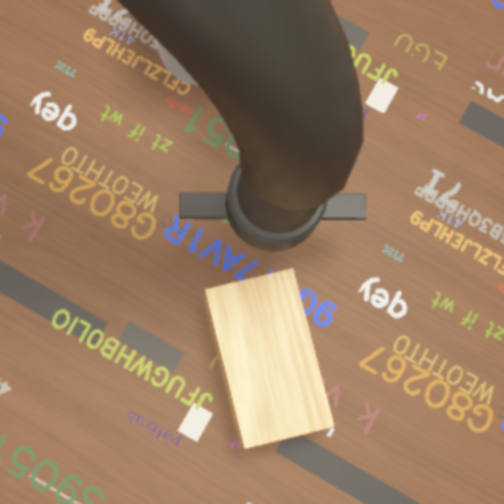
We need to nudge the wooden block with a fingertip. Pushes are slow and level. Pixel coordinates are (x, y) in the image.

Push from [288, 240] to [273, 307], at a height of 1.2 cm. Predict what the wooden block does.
It slides along with almost no turn.
